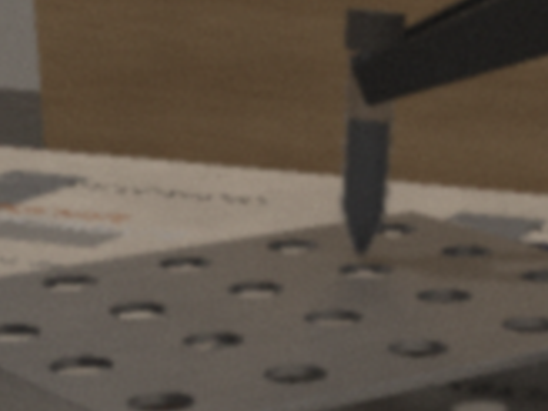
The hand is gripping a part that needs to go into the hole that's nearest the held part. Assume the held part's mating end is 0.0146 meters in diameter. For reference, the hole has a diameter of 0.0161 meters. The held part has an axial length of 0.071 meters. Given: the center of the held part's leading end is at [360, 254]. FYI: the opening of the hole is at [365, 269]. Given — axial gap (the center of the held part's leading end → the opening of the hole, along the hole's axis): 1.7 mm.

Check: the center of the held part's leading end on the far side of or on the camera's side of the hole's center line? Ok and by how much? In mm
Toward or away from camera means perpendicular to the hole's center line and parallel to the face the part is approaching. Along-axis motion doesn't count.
Can't tell exactly from this view: probably between 0.0 mm and 18.0 mm to the far side. A closer look or another angle would help.
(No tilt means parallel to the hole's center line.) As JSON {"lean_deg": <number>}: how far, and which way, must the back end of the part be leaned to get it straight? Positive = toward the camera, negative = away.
{"lean_deg": 5}
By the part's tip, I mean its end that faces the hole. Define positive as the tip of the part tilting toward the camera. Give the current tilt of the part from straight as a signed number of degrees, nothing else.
5
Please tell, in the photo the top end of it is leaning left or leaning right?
right
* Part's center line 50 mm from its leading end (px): [371, 85]
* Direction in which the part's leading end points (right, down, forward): [-0.09, 0.95, 0.29]
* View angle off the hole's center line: 76°
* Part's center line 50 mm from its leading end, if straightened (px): [357, 86]
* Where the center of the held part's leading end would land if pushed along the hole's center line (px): [360, 260]
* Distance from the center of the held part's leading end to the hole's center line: 11.9 mm
